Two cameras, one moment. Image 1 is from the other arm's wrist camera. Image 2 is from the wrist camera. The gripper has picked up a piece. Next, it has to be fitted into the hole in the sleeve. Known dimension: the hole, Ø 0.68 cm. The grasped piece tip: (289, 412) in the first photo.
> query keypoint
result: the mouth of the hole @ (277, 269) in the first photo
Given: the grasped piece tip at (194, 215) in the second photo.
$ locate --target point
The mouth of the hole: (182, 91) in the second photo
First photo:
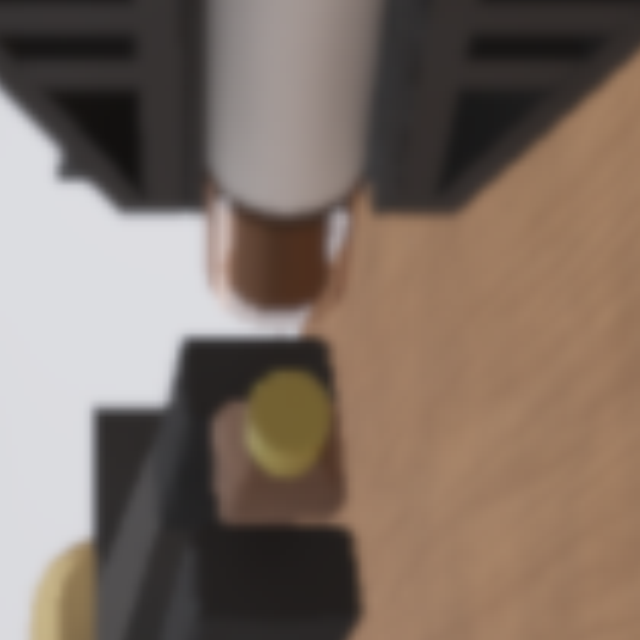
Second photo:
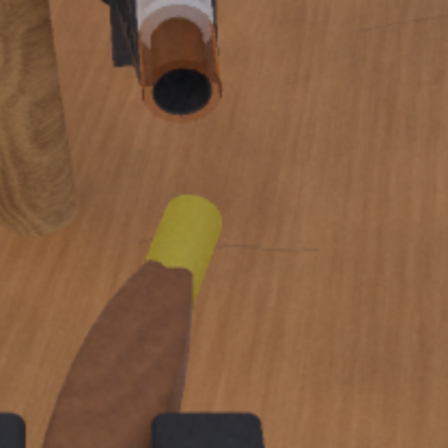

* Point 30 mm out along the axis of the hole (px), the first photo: (263, 471)
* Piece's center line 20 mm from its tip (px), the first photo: (282, 450)
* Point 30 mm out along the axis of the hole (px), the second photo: (199, 272)
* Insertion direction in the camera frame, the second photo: [-0.01, -0.60, 0.80]
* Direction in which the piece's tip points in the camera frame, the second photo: [0.32, -0.60, 0.73]
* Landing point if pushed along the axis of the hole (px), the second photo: (183, 102)
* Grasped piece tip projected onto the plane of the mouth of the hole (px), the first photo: (302, 271)
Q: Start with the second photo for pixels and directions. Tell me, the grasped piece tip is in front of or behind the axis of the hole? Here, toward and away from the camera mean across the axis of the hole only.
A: Behind
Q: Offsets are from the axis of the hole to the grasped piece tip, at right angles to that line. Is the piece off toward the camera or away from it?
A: away
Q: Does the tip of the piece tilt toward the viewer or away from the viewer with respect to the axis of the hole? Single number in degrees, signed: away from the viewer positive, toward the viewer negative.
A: 0
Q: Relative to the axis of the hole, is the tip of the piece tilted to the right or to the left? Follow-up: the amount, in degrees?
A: 19 degrees right
